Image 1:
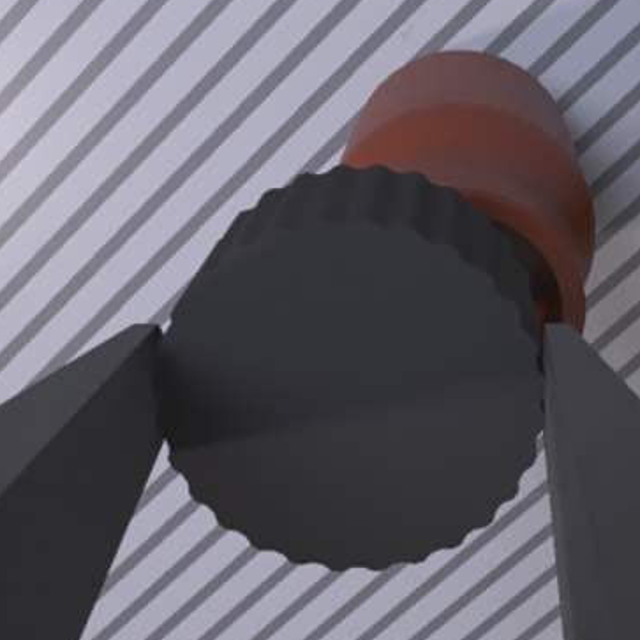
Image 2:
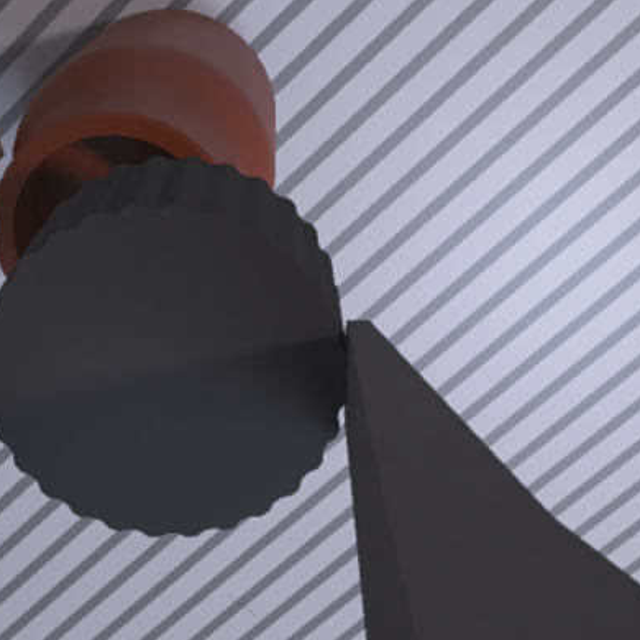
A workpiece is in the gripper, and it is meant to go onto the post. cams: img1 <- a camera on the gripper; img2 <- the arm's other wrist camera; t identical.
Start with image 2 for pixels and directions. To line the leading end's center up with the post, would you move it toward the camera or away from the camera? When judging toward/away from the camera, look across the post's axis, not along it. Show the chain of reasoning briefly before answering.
Image 2: leading end at (180, 309), post at (115, 235)
Image 1: leading end at (367, 326), post at (455, 314)
Let g be the gap along the axis, d the offset away from image 2's camera, and s the offset to the right in image 2
s ≈ 12.7 mm
In image 2 it looks 5.8 mm out along the axis: 0.36 g + 0.93 d - 0.1 s = 5.8
In image 1 it looks 2.0 mm out along the axis: 0.39 g - 0.88 d - 0.28 s = 2.0
Solving: g = 16.8 mm, d = 1.1 mm
Final answer: Toward
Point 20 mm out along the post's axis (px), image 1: (453, 373)
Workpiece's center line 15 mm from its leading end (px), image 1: (355, 376)
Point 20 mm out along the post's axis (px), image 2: (94, 281)
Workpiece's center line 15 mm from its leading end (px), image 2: (170, 354)
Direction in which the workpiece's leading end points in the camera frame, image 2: [0.00, -0.32, 0.95]
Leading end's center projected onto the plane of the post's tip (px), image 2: (190, 267)
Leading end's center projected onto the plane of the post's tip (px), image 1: (377, 280)
